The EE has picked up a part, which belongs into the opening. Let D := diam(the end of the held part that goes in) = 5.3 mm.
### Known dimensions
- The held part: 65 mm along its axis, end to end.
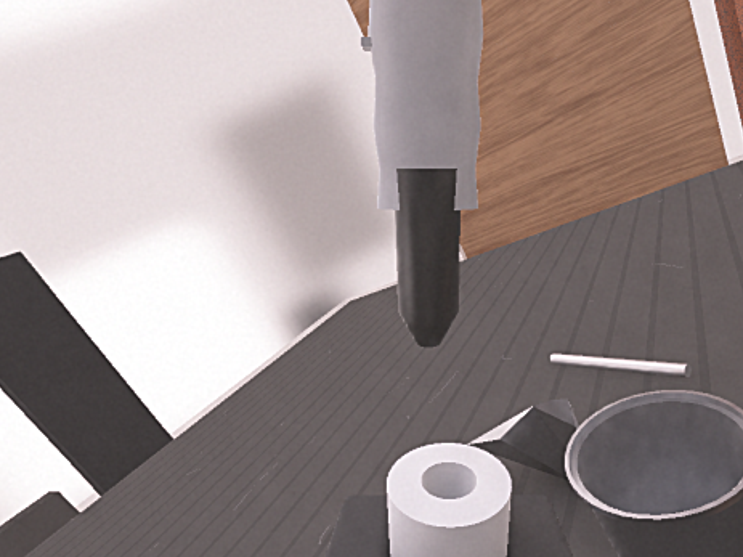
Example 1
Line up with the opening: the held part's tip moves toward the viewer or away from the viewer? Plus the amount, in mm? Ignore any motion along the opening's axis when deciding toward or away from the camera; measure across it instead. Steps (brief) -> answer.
Leading end at [428, 342], opening at [449, 479]
Gap along the axis ≈ 16.9 mm
Pushed straight in, it lands at [430, 493]
Its miss has a component of 13.8 px toward the viewer
Scale that way ≈ 6.42 px/mm
Offset = 13.8 / 6.42 = 2.1 mm
Answer: Away, 2.1 mm
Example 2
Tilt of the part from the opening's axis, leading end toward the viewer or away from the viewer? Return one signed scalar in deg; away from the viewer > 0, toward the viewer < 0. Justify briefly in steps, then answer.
If it were straight, the part would be seen about 68° from end-on
It's seen about 68° from end-on
Its tail end leans 68 - 68 = 0°
Answer: 0
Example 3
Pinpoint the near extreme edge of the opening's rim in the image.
[449, 499]
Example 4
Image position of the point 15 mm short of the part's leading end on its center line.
[427, 165]
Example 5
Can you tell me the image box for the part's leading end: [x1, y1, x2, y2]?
[416, 338, 441, 347]
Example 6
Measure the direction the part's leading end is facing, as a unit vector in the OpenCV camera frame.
[0.00, 0.93, 0.36]
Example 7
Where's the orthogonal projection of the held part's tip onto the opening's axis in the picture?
[450, 334]
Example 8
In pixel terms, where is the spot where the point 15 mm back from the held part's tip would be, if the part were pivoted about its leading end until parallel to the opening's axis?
[427, 165]
